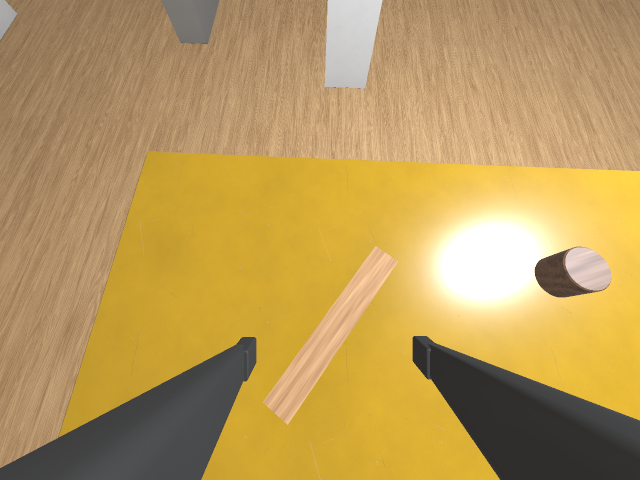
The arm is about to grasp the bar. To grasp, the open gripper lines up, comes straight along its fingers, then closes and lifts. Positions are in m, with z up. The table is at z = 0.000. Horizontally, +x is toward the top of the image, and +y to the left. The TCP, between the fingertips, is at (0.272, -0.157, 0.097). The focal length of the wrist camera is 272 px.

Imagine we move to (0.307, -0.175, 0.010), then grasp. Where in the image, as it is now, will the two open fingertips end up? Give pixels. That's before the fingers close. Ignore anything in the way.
(301, 302) and (394, 302)

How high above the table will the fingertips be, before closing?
0.010 m

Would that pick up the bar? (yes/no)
yes

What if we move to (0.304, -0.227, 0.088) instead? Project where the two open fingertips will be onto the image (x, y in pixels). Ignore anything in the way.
(382, 291) and (517, 291)

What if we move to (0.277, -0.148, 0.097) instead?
(238, 340) and (392, 339)
